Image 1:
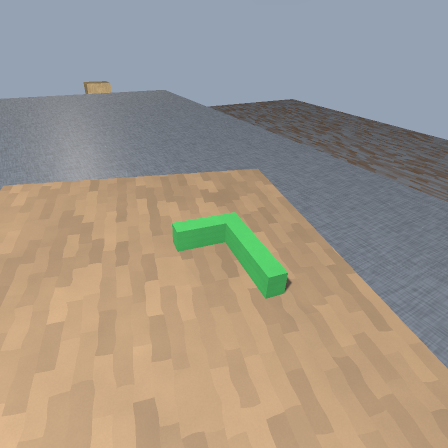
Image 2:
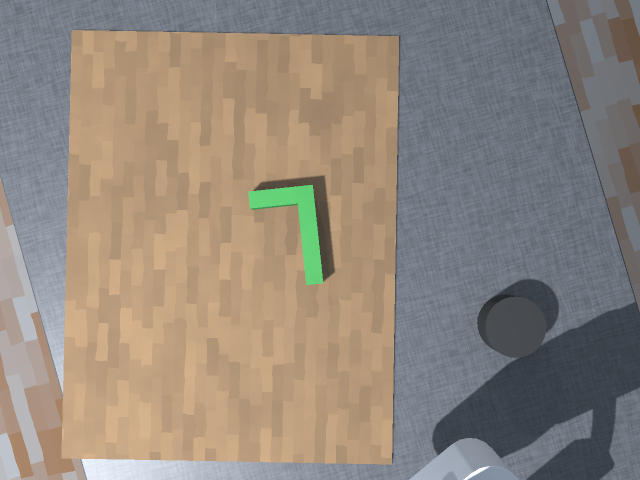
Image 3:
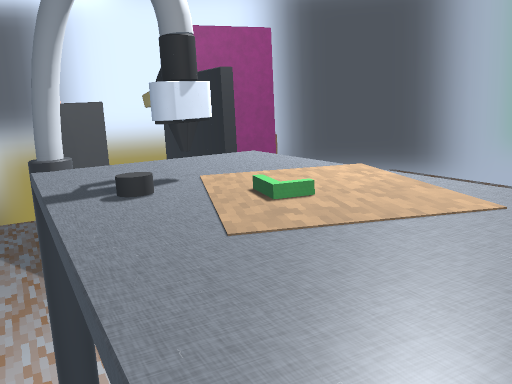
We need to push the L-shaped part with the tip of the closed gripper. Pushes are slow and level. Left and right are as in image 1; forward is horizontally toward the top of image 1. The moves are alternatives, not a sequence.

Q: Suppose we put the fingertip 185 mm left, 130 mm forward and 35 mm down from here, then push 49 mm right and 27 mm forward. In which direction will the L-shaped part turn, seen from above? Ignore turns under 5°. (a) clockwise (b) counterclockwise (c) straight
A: b

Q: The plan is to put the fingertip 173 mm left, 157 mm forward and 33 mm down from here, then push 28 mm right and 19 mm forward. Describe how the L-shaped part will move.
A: It slides, and turns counterclockwise by about 20° (seen from above).

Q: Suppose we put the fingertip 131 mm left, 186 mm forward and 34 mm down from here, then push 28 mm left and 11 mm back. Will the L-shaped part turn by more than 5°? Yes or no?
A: No

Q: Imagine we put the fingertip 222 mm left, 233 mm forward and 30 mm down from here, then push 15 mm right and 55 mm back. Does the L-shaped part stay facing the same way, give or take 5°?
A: No

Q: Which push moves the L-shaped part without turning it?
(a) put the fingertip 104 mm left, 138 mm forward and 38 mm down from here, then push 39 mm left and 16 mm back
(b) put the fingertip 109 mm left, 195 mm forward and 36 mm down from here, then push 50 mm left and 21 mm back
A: (b)

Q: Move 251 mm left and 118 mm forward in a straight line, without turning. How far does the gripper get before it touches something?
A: All the way

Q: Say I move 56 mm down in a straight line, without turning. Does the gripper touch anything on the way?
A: Yes.

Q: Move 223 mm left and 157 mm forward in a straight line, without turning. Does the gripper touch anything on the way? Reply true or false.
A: false
